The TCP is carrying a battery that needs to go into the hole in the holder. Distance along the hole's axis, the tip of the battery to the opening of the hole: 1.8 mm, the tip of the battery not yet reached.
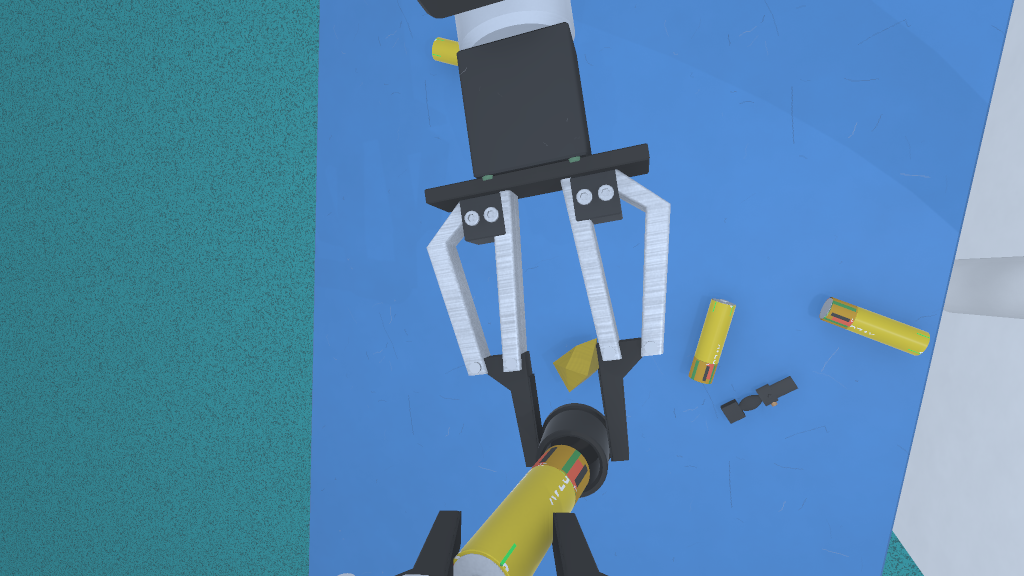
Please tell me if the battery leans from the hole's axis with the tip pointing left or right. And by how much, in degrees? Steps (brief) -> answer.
Tip at (565, 468)
50 mm back along its center line: (506, 550)
If it were straight, that would be at (542, 557)
The difference has a component of 37.4 px left
At about 3.78 px/mm, that's 37.4 / 3.78 = 9.9 mm
Its back end leans asin(9.9 / 50) = 11° that way, so its tip points right
Answer: 11° right

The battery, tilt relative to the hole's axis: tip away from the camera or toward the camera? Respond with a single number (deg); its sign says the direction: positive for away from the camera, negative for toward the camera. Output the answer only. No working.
-3
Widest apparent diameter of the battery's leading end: 53 px
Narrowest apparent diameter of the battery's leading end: 44 px
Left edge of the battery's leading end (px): (542, 459)
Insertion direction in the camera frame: [0.22, -0.13, 0.97]
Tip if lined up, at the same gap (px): (570, 466)
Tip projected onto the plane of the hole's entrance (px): (566, 466)
